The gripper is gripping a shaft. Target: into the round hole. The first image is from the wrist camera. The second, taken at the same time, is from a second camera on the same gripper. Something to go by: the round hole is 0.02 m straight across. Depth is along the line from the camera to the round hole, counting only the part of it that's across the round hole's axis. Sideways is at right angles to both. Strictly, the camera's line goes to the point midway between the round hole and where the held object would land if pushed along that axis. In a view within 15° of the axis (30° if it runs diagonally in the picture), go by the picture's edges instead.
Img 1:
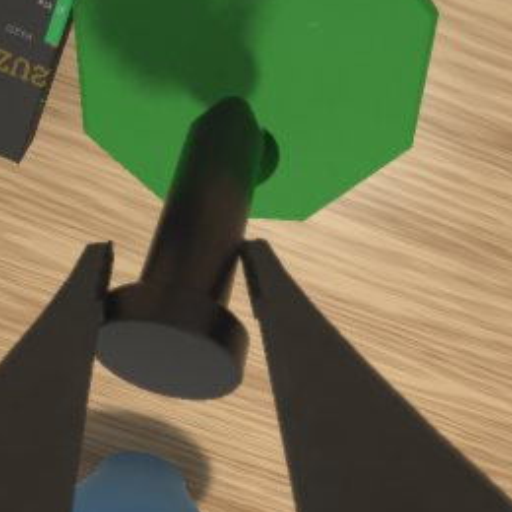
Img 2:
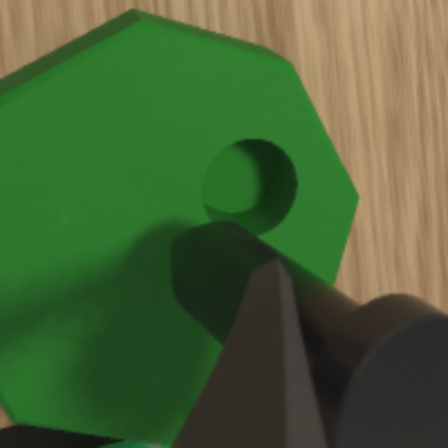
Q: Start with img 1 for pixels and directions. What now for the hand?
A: Swing the shaft's tail end 7.4° right and 16.2° toward the camera, pivoting on its leading end. Move the shaft 1.6 mm right and 15.6 mm away from the camera. Then guide it straight in.
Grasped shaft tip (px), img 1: [234, 109]
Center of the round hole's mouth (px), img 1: [237, 155]
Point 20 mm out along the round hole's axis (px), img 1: [234, 202]
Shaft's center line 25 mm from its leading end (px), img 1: [211, 193]
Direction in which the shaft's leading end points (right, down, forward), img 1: [0.25, -0.73, 0.64]
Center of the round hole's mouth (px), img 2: [250, 187]
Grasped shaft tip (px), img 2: [189, 248]
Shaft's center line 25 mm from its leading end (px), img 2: [257, 301]
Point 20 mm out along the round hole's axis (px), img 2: [275, 225]
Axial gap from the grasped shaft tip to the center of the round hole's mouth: 6.4 mm
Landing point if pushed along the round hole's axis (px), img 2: [184, 235]
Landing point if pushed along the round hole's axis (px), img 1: [235, 97]
